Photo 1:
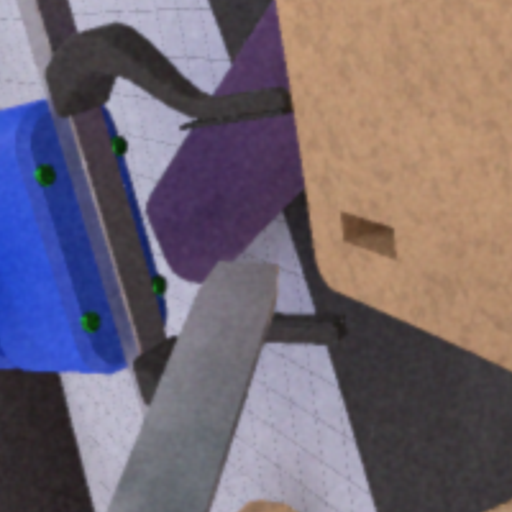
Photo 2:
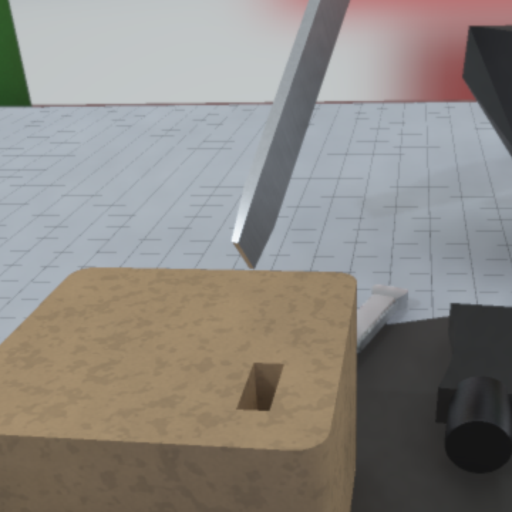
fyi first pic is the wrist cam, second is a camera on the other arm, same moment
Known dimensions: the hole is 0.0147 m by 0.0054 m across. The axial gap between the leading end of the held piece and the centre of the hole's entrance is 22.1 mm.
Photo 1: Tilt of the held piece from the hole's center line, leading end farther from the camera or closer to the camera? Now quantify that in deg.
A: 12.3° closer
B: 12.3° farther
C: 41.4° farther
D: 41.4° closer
C
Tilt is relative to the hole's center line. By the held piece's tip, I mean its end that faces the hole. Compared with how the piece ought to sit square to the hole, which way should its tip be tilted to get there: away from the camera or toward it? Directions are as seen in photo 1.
Toward it
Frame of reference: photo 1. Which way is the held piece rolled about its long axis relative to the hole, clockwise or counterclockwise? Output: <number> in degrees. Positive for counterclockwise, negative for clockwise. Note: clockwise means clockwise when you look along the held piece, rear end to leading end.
-11.3
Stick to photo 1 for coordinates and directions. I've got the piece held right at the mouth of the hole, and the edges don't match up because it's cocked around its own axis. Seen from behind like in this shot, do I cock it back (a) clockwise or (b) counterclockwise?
b
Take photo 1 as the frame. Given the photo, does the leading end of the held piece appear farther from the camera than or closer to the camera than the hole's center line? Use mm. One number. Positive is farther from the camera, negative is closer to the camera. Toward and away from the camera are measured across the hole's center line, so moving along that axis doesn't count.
-1.4
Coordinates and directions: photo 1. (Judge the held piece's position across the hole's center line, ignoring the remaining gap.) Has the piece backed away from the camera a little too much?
No
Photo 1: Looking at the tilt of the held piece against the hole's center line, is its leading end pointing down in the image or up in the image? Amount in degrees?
up, 27.1°
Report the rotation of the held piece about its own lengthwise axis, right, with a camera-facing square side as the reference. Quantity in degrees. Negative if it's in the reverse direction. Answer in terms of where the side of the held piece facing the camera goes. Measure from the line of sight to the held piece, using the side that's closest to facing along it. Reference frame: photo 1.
-22.4
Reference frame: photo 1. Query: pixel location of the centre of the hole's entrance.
[367, 234]
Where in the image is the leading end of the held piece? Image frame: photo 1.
[248, 264]
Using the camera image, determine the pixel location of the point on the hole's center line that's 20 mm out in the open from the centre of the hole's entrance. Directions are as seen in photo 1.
[258, 268]
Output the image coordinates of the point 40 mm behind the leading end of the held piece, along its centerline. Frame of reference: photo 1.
[182, 447]
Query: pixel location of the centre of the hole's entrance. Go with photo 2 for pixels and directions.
[261, 385]
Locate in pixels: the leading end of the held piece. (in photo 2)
[243, 255]
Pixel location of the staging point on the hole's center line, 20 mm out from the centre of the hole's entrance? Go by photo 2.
[252, 271]
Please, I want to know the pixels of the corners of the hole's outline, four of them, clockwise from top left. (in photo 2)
[253, 362], [284, 363], [269, 411], [235, 409]
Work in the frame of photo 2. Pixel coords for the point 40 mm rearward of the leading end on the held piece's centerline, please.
[319, 31]
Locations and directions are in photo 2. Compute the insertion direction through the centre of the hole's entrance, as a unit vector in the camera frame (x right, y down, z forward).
[0.04, 0.84, 0.54]
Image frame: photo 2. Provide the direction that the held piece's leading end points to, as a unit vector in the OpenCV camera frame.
[-0.29, 0.94, -0.20]
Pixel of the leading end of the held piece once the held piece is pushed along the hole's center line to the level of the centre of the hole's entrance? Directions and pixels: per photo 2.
[253, 382]
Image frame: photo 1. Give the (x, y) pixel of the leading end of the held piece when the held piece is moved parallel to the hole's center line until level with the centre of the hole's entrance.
[370, 227]
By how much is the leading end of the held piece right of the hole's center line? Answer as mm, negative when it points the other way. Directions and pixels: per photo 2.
-1.2
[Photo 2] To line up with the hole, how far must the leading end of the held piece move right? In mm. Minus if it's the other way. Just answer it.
+1.2
